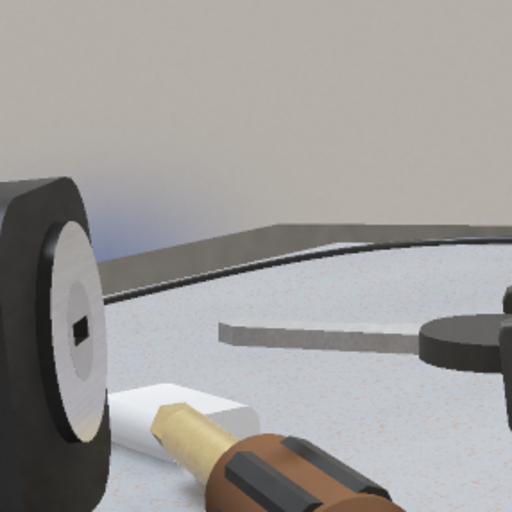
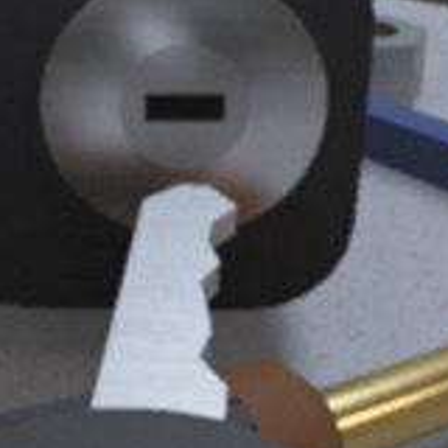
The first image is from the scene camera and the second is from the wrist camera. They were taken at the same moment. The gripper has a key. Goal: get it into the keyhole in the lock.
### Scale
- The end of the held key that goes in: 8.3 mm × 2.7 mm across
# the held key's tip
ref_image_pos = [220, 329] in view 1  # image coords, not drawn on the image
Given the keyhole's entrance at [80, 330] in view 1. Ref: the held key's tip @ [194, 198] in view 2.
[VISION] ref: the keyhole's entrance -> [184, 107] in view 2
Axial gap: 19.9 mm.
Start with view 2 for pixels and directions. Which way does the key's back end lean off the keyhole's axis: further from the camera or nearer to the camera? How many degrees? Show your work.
Tip at [194, 198]
20 mm back along its center line: [171, 344]
If it were straight, that would be at [209, 322]
The difference has a component of 19.2 px further from the camera
At about 11.88 px/mm, that's 19.2 / 11.88 = 1.6 mm
Its back end leans asin(1.6 / 20) = 5° that way, so its tip points nearer to the camera
So: 5 deg further

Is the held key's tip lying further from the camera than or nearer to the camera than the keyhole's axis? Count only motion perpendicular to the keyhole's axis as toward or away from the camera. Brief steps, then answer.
View 2: tip at [194, 198], keyhole at [184, 107]
View 1: tip at [220, 329], keyhole at [80, 330]
Let g be the gap along the axis, d the offset away from view 2's camera, and s the offset to the right in view 2
s ≈ -0.2 mm
In view 2 it looks 8.1 mm out along the axis: 0.34 g + 0.94 d = 8.1
In view 1 it looks 19.3 mm out along the axis: 0.97 g + 0.07 d + 0.23 s = 19.3
Solving: g = 19.8 mm, d = 1.4 mm
So: Further

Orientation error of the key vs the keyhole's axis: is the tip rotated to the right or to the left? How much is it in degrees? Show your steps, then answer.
Tip at [194, 198]
20 mm back along its center line: [171, 344]
If it were straight, that would be at [209, 322]
The difference has a component of 40.7 px to the left
At about 14.48 px/mm, that's 40.7 / 14.48 = 2.8 mm
Its back end leans asin(2.8 / 20) = 8° that way, so its tip points to the right
So: 8 deg right
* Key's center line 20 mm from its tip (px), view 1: [360, 336]
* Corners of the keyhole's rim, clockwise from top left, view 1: [72, 325], [86, 314], [88, 336], [74, 347]
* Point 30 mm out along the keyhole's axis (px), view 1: [291, 313]
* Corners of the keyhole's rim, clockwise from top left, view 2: [144, 93], [225, 94], [224, 122], [143, 121]
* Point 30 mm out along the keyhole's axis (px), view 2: [201, 237]
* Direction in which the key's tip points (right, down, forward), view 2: [0.14, -0.39, 0.91]
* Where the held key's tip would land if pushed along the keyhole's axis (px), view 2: [184, 120]
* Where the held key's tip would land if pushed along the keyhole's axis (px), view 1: [81, 340]
